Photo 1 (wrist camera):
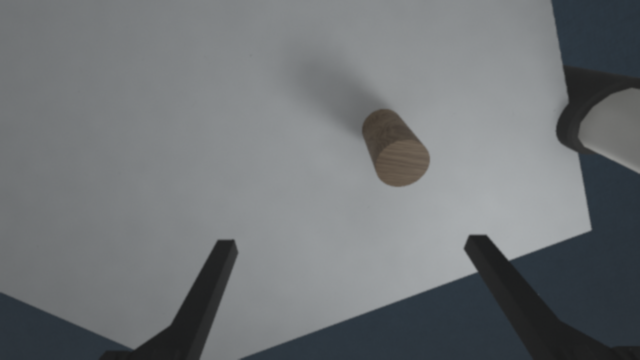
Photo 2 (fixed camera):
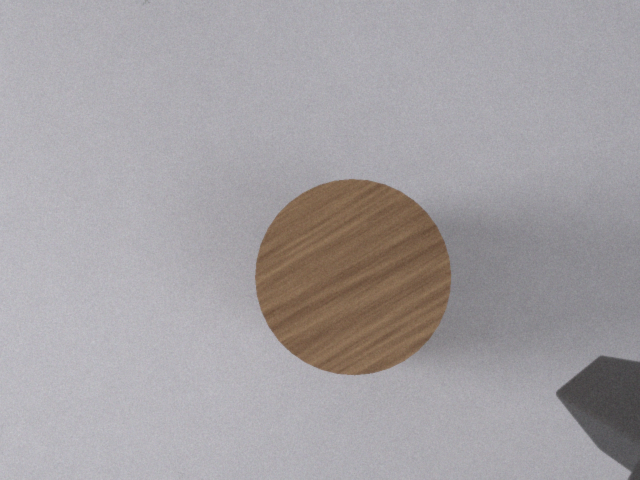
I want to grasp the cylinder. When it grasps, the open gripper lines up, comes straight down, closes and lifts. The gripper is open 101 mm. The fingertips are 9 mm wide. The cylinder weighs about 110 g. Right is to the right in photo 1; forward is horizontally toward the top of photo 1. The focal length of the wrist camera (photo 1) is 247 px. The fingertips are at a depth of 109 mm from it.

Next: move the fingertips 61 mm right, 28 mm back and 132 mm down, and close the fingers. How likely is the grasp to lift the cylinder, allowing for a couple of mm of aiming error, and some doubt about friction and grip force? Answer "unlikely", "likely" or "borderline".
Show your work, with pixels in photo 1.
Open fingertips: (345, 161) and (452, 159)
Their height above the table: 88 mm
Way in: clear.
The fingers overlap it by 6 mm from their tips.
Width at the pads: 49 mm
Once gripped, the pads press on it head-on.
Weight: about 110 g
Center of mass: (390, 144), 2 mm horizontally from the middle of where it's gripped
The pads can hold that.
Answer: likely
